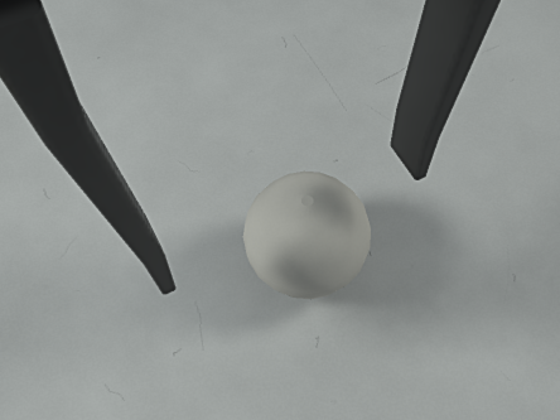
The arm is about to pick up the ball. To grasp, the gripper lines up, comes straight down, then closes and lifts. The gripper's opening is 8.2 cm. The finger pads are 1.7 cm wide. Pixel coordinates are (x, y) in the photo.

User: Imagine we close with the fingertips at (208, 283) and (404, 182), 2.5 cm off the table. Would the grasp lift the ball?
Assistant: Yes
